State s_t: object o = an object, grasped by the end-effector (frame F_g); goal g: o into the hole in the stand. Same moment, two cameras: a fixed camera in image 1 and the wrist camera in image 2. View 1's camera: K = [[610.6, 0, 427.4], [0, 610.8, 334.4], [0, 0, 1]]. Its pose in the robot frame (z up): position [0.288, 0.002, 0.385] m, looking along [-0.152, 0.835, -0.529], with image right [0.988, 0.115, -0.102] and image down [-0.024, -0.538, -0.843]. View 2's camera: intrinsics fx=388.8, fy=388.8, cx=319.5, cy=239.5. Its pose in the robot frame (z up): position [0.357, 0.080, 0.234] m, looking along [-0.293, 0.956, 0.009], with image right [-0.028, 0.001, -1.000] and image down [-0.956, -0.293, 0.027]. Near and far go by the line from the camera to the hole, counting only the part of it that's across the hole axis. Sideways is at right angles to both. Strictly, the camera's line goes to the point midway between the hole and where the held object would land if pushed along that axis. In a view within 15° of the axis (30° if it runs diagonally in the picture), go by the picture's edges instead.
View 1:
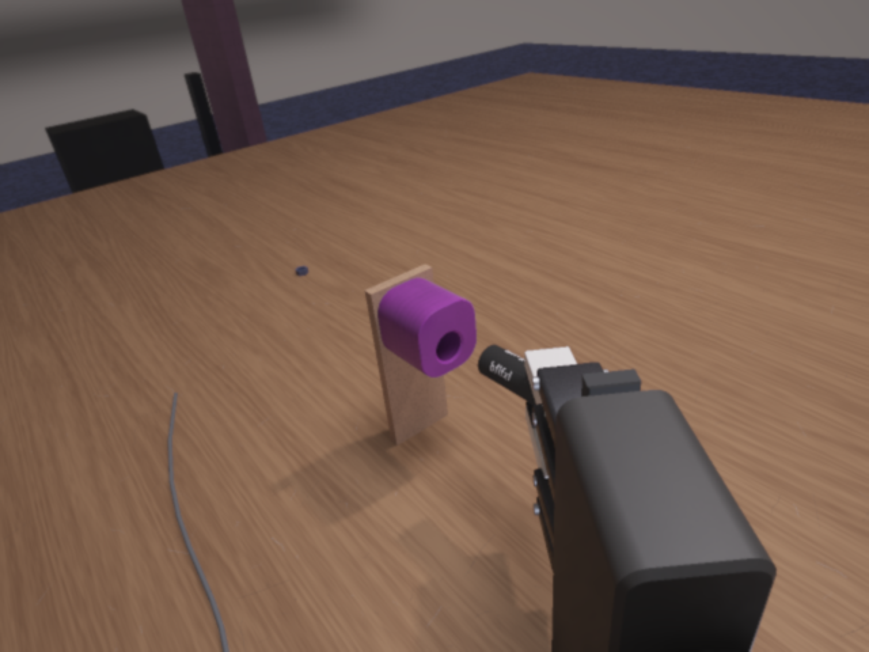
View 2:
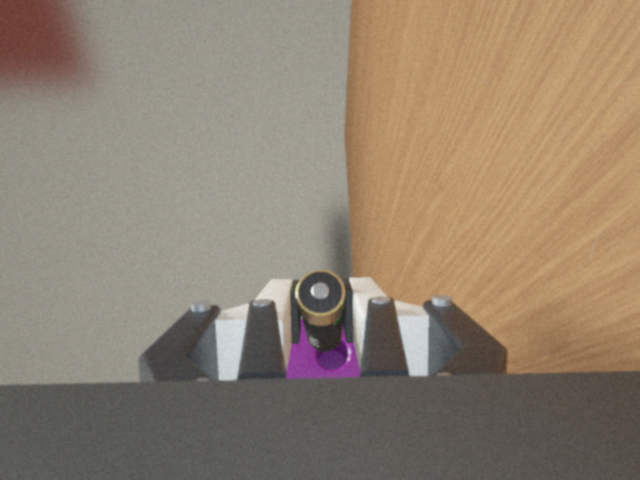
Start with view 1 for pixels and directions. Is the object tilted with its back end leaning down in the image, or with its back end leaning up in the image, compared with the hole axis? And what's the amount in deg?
Up, 0.3°
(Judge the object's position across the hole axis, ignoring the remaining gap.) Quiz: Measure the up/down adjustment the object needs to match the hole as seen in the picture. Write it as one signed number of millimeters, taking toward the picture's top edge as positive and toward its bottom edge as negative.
-4 mm
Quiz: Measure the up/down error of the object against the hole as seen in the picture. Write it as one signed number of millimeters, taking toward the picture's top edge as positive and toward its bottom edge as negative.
+4 mm
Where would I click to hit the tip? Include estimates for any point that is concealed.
(489, 359)
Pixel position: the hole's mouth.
(449, 347)
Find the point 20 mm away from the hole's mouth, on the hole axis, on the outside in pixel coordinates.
(479, 364)
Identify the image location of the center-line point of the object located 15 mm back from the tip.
(513, 373)
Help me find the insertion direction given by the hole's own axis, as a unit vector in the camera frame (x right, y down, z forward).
[-0.61, -0.36, 0.70]
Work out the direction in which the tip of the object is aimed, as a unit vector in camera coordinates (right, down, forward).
[-0.61, -0.36, 0.71]
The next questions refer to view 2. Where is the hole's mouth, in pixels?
(332, 352)
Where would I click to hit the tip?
(324, 334)
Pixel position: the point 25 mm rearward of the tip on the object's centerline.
(322, 316)
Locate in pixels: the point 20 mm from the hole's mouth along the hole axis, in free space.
(332, 342)
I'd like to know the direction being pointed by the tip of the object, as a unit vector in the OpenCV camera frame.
[0.03, 0.46, 0.89]
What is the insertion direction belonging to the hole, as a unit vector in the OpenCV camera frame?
[0.02, 0.47, 0.88]
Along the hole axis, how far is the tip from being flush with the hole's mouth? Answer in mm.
24 mm
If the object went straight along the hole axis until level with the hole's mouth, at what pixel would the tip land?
(324, 347)
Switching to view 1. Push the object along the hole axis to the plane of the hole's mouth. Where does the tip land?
(453, 338)
